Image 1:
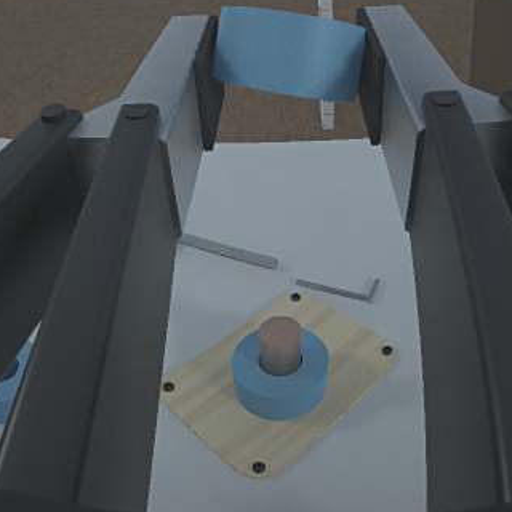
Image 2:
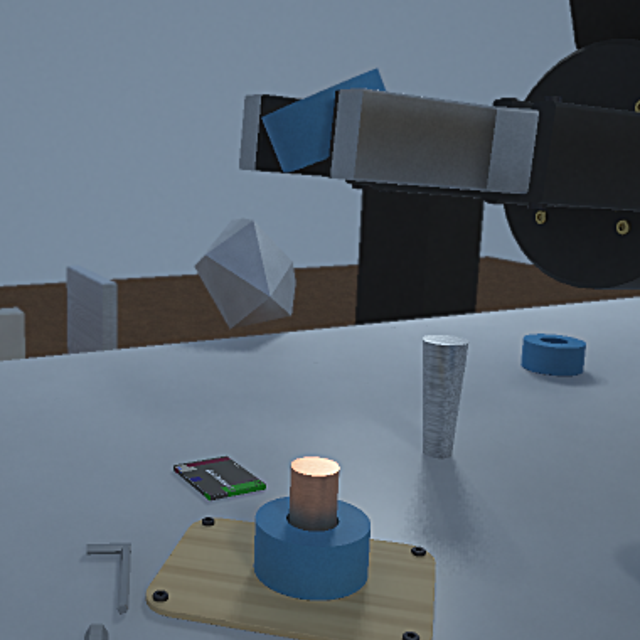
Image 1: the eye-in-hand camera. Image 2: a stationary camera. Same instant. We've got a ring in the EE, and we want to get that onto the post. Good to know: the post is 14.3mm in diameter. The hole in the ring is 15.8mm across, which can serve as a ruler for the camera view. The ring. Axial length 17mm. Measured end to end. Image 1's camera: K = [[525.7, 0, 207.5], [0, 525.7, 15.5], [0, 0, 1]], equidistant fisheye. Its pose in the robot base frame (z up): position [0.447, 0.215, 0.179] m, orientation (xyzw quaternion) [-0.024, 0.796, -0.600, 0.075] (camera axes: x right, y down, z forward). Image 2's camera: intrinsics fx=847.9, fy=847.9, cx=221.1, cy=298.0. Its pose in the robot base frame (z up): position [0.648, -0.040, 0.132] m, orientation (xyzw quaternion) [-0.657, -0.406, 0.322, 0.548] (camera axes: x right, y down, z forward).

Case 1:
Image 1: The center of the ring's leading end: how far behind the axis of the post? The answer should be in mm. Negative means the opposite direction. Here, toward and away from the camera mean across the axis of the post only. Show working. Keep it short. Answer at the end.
Image 1: lower end at (282, 89), post at (280, 330)
Image 2: lower end at (340, 149), post at (315, 466)
Let g be the gap along the axis, d the offset away from image 1's camera, and s the offset to the right in image 1
s ≈ 2.6 mm
In image 1 it looks 54.6 mm out along the axis: 0.64 g + 0.77 d - 0.01 s = 54.6
In image 2 it looks 88.0 mm out along the axis: 0.93 g - 0.22 d + 0.3 s = 88.0
Solving: g = 92.4 mm, d = -5.9 mm
=> -5.9

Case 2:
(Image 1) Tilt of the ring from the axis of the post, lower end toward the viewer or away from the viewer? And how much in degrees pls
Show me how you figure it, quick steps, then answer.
If it were straight, the ring would be seen about 66° from end-on
It's seen about 87° from end-on
Its upper end leans 87 - 66 = 21° away from the viewer, so its lower end points toward the viewer
=> toward, 21°
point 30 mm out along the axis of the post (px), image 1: (278, 269)
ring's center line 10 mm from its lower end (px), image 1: (290, 47)
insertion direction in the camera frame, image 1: [0.09, 0.96, 0.27]
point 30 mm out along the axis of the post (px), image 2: (319, 368)
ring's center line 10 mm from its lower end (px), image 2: (327, 116)
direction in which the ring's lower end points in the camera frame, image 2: [0.39, 0.91, 0.16]
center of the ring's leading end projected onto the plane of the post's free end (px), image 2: (326, 459)
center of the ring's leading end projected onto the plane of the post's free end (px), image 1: (287, 343)
